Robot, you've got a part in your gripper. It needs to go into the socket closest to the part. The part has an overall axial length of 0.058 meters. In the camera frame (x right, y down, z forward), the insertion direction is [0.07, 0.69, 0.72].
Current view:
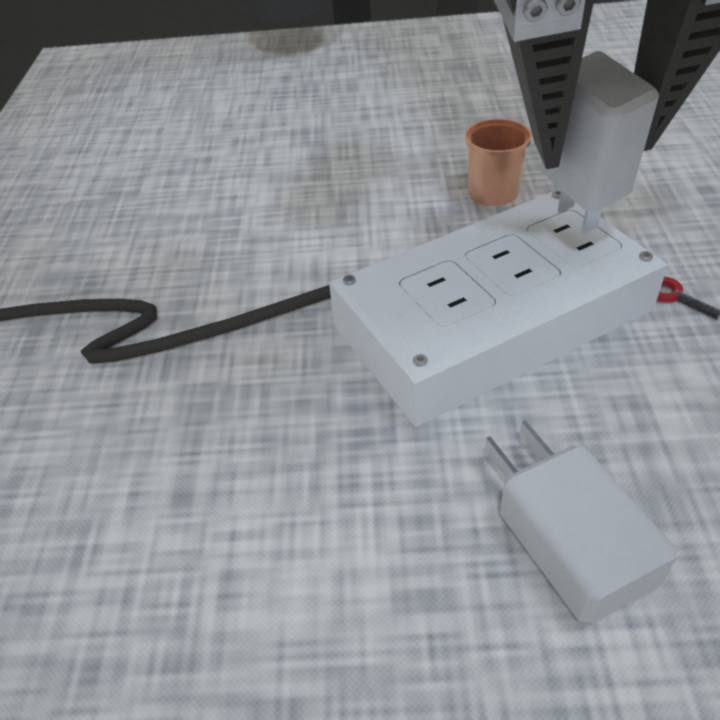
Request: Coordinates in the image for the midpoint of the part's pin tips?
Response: [577, 219]

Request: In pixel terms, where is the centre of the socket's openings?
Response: [573, 237]

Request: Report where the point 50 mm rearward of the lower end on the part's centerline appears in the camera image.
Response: [601, 100]

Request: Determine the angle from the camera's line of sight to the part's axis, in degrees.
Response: 45°

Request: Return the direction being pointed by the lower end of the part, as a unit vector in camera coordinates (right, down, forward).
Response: [0.11, 0.55, 0.83]

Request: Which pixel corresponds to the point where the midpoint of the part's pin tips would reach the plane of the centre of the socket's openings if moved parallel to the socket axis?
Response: [573, 237]

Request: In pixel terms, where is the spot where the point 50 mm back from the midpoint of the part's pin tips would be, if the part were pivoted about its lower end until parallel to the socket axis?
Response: [602, 84]

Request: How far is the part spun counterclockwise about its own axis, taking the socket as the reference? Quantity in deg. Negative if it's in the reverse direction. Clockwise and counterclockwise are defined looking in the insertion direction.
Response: 0

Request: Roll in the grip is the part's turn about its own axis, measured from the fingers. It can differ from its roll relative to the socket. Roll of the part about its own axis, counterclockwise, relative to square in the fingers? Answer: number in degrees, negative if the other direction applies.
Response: +22

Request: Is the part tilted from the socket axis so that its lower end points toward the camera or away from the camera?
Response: away
